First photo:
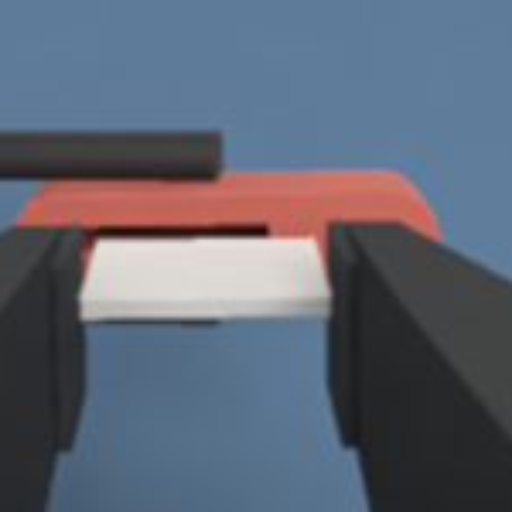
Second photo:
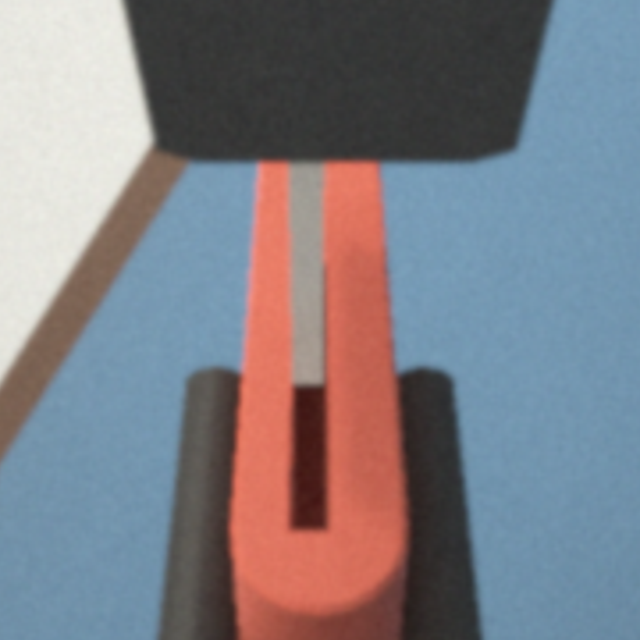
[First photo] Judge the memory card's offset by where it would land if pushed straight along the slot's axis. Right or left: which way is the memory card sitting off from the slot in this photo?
right
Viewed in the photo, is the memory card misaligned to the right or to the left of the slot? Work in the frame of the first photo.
Right
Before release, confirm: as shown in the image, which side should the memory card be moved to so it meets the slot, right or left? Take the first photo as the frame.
Left
